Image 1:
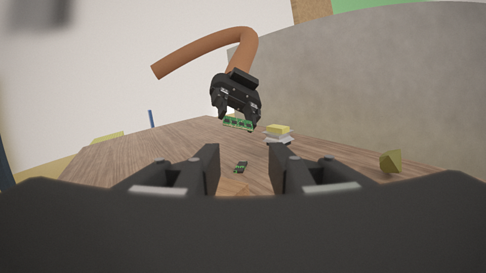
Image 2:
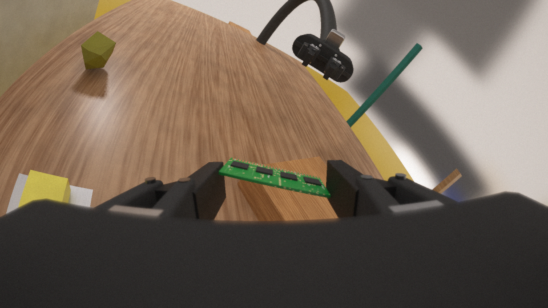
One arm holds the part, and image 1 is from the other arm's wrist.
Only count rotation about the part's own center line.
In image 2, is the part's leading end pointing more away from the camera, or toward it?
Away
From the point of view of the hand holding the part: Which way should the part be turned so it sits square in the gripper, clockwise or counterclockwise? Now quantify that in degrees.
Counterclockwise, 13.9°
